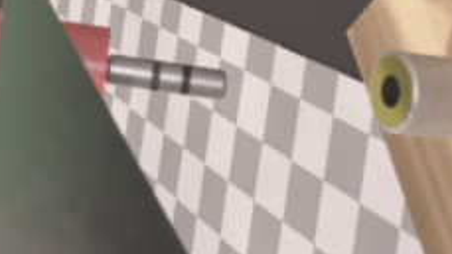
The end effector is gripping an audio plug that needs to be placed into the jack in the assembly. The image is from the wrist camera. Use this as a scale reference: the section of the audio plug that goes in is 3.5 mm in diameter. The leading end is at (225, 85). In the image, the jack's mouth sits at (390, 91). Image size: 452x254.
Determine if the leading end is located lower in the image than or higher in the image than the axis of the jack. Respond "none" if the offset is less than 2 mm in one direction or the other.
none

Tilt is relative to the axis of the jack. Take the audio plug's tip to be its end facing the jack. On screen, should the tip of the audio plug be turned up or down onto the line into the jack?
up

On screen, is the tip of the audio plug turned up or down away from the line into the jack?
down

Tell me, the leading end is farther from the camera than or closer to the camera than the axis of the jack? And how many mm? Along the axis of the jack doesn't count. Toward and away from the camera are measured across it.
0.7 mm closer

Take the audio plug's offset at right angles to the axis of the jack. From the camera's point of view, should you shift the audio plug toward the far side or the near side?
The far side

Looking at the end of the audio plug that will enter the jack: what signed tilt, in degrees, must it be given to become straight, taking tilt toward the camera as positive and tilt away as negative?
-19°

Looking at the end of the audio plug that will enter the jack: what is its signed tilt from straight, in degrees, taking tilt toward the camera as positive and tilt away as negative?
19°

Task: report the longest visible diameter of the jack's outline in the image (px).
34

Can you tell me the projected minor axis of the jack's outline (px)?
20

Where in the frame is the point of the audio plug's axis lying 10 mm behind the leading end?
(139, 73)

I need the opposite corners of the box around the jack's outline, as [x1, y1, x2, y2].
[381, 74, 400, 108]

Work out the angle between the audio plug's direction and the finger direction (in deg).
98

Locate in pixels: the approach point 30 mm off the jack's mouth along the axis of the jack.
(163, 68)

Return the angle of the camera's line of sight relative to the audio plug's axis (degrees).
82

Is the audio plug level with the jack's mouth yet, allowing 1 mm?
No

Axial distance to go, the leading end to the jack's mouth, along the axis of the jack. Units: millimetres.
22.4 mm

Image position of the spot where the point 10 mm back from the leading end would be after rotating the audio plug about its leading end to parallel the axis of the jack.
(145, 77)

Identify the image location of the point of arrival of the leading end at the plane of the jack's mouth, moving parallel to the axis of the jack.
(393, 102)
